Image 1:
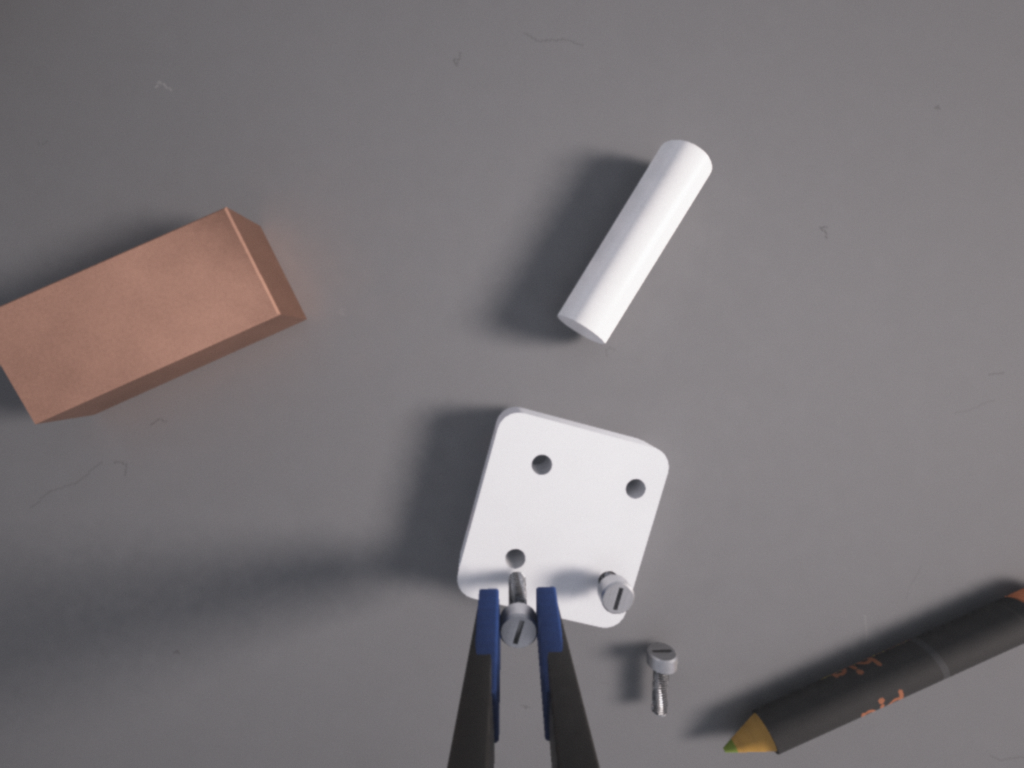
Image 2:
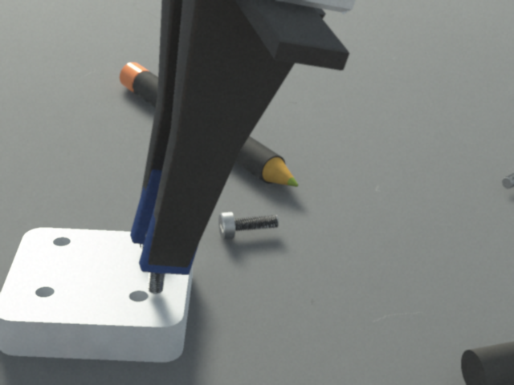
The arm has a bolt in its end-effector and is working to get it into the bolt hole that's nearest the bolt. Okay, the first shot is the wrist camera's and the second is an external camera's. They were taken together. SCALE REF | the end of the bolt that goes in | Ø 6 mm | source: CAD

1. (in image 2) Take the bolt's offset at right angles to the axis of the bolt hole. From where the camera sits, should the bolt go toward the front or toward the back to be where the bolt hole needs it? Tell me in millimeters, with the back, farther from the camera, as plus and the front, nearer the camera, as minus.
-1.4 mm

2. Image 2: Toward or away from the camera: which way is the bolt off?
Away from the camera

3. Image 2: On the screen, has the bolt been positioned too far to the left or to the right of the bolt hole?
It has been positioned too far to the right.

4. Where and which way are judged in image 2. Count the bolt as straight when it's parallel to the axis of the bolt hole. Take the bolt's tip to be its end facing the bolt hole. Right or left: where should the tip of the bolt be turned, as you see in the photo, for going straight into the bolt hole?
right

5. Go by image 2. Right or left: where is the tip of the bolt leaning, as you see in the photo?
left
